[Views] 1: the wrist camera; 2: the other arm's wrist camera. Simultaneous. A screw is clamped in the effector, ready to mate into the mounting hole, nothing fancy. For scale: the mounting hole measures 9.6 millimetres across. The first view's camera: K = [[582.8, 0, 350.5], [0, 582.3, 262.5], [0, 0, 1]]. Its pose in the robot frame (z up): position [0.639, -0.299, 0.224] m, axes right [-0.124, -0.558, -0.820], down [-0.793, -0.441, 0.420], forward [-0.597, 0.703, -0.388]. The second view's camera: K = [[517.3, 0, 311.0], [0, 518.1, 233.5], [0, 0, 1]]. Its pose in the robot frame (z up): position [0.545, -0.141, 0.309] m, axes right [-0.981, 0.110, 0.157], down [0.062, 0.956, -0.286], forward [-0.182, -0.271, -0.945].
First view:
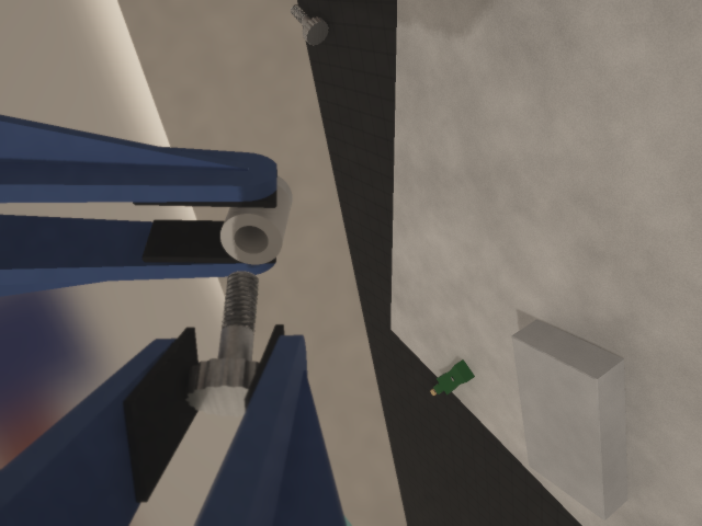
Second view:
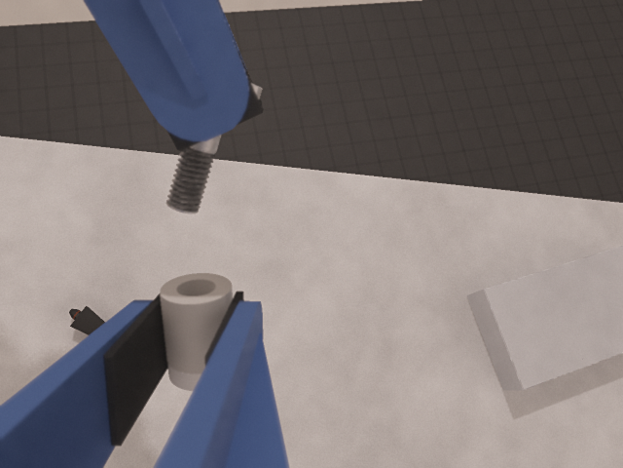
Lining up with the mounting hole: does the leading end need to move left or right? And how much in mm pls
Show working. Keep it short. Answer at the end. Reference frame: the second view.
Leading end at [182, 208], mounting hole at [196, 287]
Gap along the axis ≈ 19.9 mm
Pushed straight in, it lands at [188, 284]
Its miss has a component of 7.4 px left
Scale that way ≈ 4.15 px/mm
Offset = 7.4 / 4.15 = 1.8 mm
Answer: Right, 1.8 mm
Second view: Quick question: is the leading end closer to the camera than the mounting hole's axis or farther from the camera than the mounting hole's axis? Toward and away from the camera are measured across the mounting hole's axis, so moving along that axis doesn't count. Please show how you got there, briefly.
The second view: leading end at [182, 208], mounting hole at [196, 287]
The first view: leading end at [243, 278], mounting hole at [251, 240]
Let g be the gap along the axis, d the offset away from the second view's camera, and s the offset to the right in the second view
s ≈ -1.8 mm
In the second view it looks 18.9 mm out along the axis: 0.9 g + 0.43 d = 18.9
In the first view it looks 0.9 mm across the axis (right is positive): 0.87 d + 0.5 s = 0.9
Solving: g = 20.0 mm, d = 2.1 mm
Answer: Farther
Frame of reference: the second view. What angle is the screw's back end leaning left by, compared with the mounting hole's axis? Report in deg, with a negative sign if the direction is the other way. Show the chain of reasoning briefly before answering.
Leading end at [182, 208]
10 mm back along its center line: [193, 168]
If it were straight, that would be at [178, 166]
The difference has a component of 14.8 px right
At about 4.47 px/mm, that's 14.8 / 4.47 = 3.3 mm
Its back end leans asin(3.3 / 10) = 19° that way, so its leading end points left
Answer: -19
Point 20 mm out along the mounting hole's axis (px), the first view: [237, 285]
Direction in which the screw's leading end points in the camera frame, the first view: [-0.01, -0.83, 0.55]
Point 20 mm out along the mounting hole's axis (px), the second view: [190, 209]
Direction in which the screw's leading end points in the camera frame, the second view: [-0.33, 0.91, 0.26]
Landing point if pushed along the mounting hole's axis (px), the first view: [256, 233]
